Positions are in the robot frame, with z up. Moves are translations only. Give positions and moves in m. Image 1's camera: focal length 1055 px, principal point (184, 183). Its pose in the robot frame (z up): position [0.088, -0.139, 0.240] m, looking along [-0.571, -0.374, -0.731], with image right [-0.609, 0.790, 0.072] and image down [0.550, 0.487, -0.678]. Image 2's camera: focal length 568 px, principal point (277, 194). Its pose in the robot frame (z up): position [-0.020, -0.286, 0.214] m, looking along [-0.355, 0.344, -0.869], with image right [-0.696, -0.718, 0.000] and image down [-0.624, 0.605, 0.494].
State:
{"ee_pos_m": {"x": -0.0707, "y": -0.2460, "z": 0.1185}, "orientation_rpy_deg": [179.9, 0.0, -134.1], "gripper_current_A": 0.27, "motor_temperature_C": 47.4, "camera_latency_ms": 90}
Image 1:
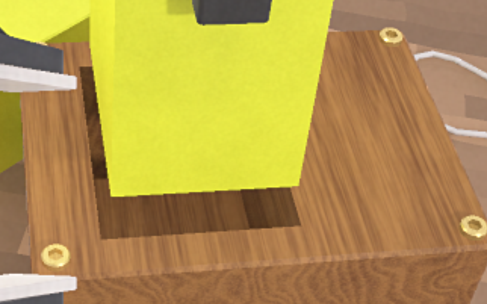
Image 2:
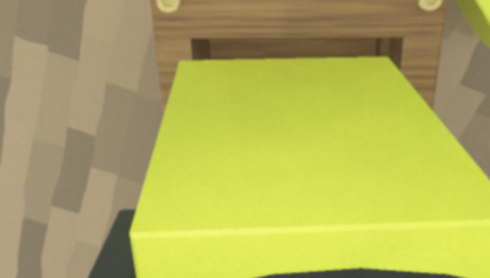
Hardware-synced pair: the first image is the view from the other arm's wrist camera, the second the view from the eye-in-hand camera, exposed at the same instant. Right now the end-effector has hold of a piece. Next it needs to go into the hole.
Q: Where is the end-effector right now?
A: {"x": -0.0707, "y": -0.2460, "z": 0.1185}
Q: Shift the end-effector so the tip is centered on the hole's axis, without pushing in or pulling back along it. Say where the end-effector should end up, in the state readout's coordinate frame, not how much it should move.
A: {"x": -0.0738, "y": -0.2484, "z": 0.1185}
